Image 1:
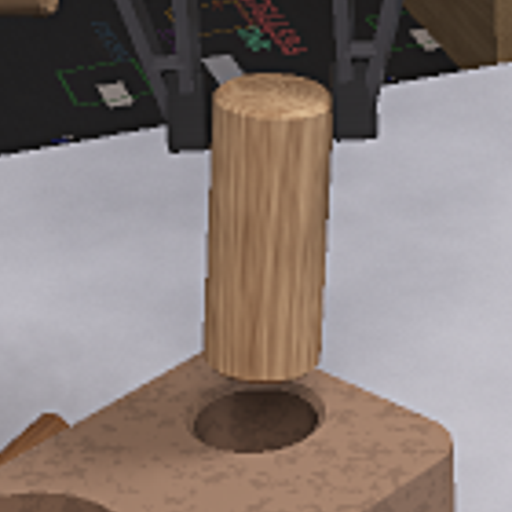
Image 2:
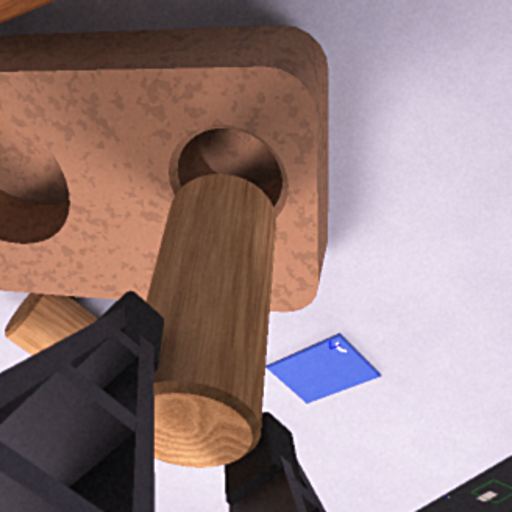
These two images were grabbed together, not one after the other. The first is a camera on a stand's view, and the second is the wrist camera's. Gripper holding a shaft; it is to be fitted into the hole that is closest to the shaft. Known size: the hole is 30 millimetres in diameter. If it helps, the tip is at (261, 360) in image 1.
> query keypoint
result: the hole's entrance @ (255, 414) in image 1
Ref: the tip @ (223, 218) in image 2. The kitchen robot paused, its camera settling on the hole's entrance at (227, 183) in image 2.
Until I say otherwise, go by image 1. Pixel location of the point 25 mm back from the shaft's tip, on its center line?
(265, 264)
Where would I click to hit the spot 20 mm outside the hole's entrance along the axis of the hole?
(250, 342)
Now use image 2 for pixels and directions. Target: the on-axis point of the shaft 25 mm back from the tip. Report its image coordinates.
(212, 282)
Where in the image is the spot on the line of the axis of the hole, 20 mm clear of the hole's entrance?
(209, 227)
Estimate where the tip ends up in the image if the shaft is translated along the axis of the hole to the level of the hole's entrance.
(235, 186)
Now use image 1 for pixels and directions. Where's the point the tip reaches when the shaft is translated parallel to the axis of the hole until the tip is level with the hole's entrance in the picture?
(264, 412)
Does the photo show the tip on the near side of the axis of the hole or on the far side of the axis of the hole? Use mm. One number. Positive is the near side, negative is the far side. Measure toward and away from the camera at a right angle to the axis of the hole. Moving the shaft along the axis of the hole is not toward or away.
-1
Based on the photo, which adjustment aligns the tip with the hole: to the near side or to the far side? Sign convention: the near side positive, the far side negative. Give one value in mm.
1
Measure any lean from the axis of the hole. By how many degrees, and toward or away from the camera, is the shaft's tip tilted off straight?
5 degrees, toward the camera.
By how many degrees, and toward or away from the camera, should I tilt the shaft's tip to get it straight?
5 degrees, away from the camera.
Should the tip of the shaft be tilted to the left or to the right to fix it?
The tip should be tilted to the right.
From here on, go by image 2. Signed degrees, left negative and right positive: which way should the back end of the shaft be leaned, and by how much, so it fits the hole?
-7°
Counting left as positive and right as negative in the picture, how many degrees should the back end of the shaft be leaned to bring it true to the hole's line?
7°
